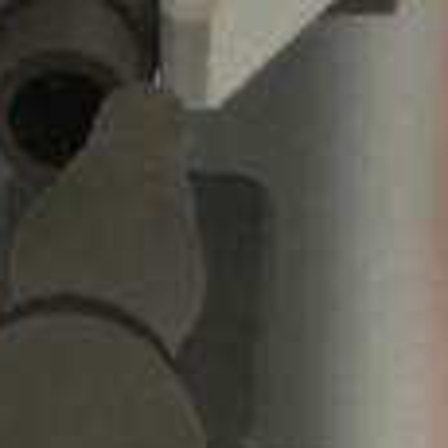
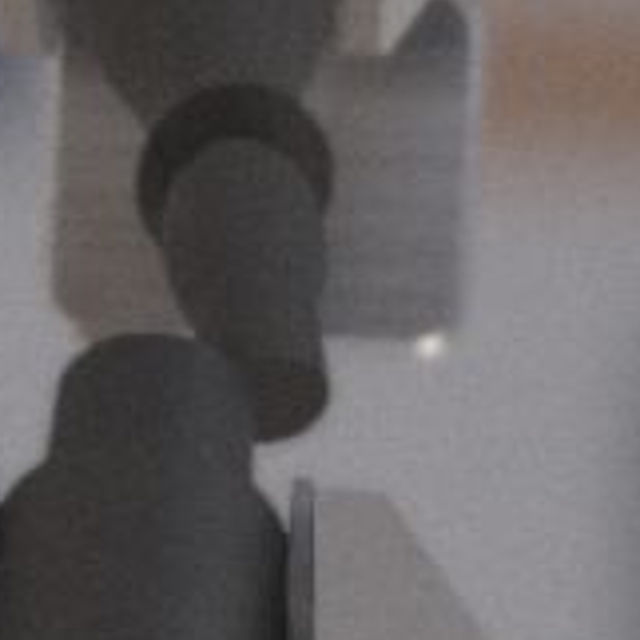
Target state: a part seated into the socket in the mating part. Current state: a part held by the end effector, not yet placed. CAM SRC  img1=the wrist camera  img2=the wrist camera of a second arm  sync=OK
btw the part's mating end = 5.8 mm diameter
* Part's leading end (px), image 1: (145, 125)
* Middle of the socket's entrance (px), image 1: (61, 120)
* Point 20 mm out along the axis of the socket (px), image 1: (47, 320)
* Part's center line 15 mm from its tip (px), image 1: (108, 268)
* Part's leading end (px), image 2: (268, 402)
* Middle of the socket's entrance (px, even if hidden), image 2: (155, 406)
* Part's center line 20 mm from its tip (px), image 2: (227, 137)
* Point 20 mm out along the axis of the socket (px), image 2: (182, 139)
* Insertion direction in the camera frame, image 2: [-0.05, 0.77, -0.64]
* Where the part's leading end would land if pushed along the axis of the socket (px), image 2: (268, 410)
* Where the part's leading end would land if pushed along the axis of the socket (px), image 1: (145, 121)
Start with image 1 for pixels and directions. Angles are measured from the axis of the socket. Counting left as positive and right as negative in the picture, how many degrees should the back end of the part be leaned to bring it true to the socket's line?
-8°
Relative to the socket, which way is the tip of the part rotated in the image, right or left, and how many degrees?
Right, 8 degrees
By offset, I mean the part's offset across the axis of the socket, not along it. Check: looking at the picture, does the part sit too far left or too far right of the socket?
Too far right
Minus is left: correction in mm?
-5 mm
